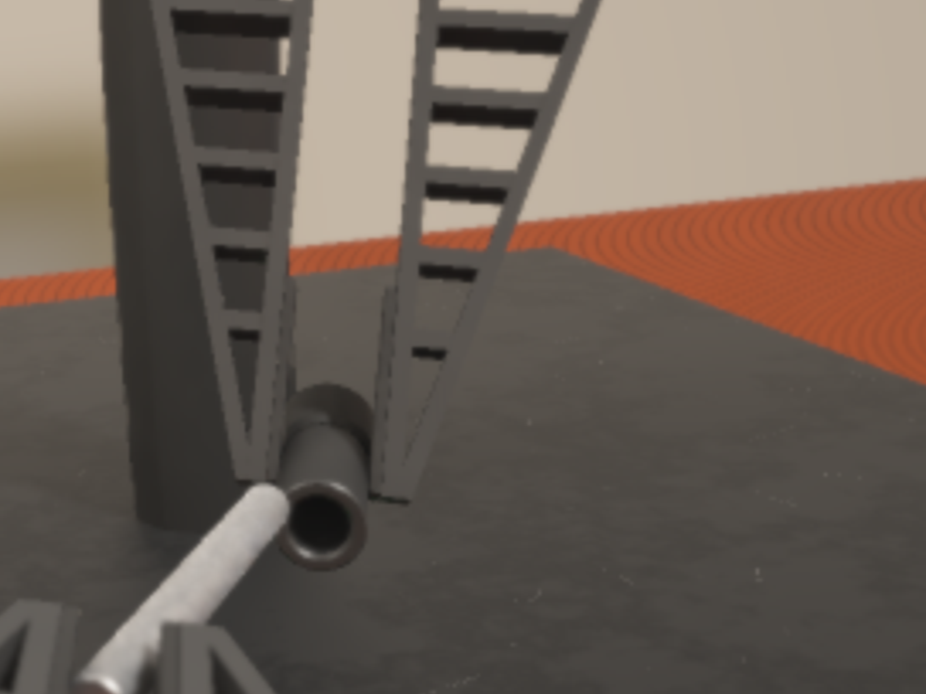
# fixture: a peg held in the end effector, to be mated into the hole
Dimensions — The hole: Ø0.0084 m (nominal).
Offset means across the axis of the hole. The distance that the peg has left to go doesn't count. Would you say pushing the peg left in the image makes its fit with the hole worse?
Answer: Yes

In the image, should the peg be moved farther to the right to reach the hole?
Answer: Yes

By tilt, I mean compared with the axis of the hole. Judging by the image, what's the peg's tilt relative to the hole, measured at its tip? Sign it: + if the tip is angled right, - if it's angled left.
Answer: 9°

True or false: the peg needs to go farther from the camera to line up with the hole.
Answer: True

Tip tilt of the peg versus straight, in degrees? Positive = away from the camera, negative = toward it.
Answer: +3°
